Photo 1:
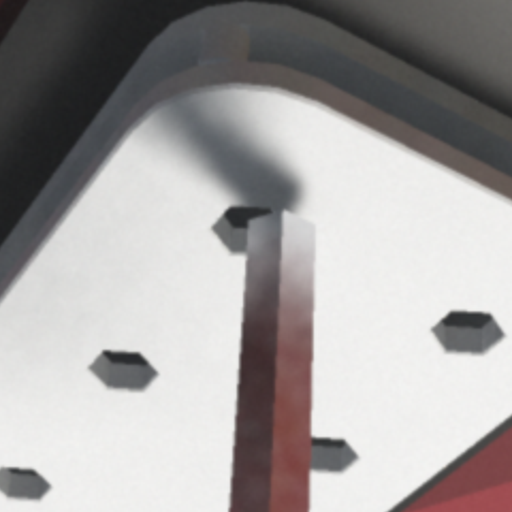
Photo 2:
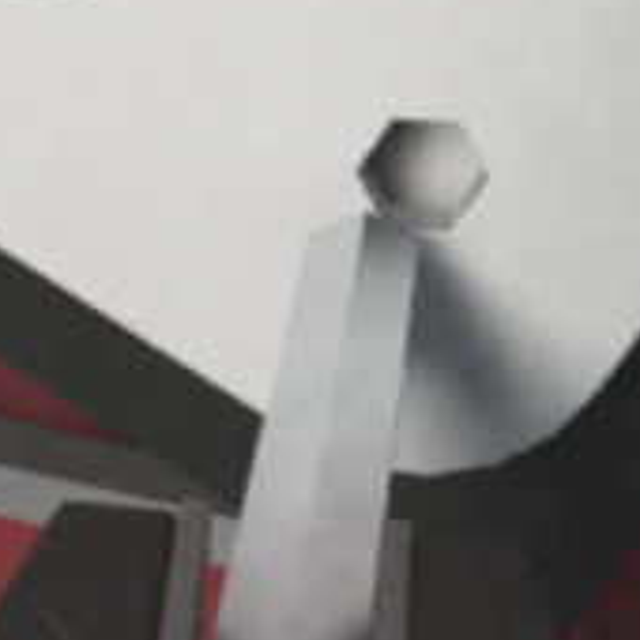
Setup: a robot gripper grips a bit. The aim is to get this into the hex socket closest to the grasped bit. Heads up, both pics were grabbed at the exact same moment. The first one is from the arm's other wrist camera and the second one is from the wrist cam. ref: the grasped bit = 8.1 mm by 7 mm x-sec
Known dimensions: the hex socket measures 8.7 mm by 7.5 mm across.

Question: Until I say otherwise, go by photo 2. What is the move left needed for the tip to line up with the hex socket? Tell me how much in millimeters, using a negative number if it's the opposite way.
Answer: -4
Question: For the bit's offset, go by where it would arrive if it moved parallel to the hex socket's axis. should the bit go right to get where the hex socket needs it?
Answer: yes
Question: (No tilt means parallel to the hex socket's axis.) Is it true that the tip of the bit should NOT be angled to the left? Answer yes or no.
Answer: no
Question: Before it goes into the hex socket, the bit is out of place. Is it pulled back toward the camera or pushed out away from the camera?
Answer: Pushed out
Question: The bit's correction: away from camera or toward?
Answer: Toward the camera.
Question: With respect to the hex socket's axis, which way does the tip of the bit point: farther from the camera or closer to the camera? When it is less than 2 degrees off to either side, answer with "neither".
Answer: neither
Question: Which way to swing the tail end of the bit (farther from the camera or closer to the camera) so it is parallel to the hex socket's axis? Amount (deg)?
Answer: 1 degree farther
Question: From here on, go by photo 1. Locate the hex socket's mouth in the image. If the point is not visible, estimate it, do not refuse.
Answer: (249, 232)
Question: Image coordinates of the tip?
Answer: (281, 232)
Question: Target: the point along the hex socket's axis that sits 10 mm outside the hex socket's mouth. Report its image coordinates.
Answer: (241, 303)
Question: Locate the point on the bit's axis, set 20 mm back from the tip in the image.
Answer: (274, 391)
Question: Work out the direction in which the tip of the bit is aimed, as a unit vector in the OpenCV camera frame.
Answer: [0.03, -0.68, 0.74]
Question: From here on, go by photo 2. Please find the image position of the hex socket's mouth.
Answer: (423, 177)
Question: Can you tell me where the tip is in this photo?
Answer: (360, 266)
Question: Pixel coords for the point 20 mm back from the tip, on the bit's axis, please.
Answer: (335, 410)
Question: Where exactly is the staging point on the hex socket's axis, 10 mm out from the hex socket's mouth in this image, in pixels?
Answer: (421, 241)
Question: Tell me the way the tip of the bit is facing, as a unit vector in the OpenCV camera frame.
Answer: [0.08, -0.16, 0.98]
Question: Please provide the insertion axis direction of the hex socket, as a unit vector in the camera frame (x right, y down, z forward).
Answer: [0.04, -0.18, 0.98]
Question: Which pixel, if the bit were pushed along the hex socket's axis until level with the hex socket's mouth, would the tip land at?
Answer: (362, 240)
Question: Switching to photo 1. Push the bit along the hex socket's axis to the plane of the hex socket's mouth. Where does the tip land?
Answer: (284, 204)
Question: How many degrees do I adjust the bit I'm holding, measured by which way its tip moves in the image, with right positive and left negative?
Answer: 2°
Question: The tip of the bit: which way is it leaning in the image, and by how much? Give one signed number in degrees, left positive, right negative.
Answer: 2°
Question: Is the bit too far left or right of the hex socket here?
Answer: right
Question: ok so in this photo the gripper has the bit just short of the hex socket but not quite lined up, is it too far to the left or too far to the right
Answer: too far to the right
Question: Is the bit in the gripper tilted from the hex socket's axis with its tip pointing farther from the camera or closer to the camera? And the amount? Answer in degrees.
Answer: 1 degree closer
